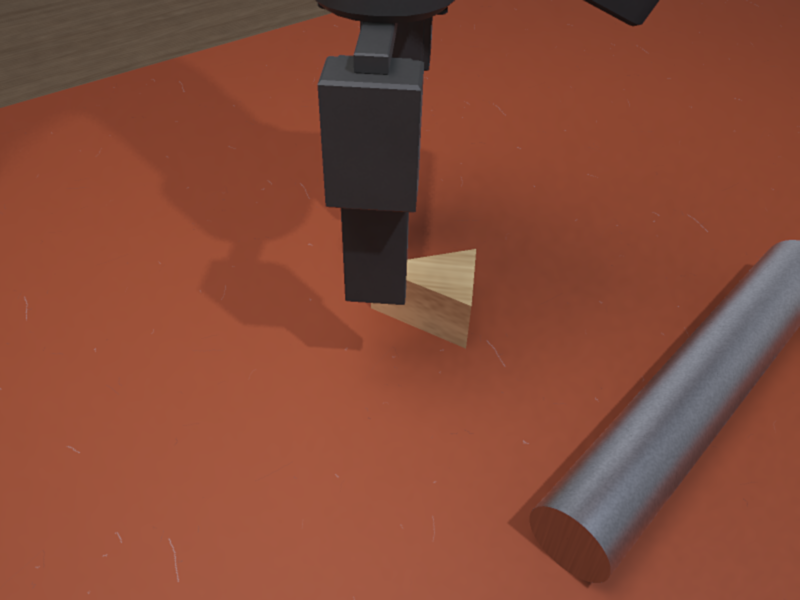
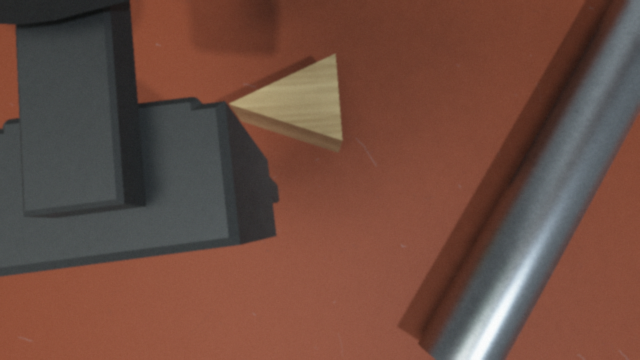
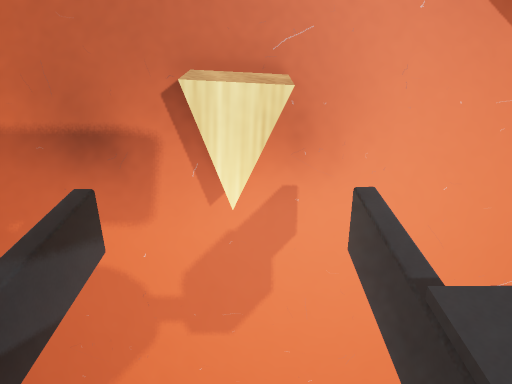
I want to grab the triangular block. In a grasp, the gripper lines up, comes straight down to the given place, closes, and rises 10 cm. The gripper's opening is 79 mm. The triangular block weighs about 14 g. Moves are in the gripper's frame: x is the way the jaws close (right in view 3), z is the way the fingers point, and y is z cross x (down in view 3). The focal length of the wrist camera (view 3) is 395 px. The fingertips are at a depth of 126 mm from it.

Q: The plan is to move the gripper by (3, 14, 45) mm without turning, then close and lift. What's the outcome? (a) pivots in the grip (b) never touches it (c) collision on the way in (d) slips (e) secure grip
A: e

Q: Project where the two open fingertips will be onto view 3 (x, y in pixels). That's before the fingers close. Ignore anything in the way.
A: (151, 201) and (332, 199)
